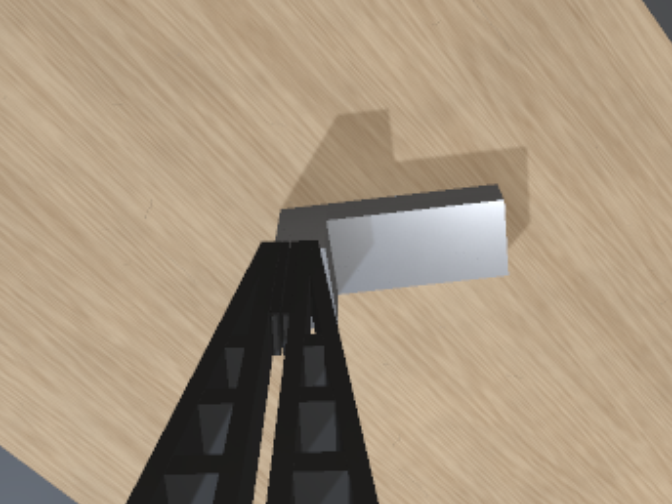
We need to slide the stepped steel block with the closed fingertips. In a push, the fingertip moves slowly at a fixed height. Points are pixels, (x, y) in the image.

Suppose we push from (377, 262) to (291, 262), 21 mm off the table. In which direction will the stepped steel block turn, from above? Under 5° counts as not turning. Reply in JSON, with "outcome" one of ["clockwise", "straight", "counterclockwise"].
{"outcome": "straight"}
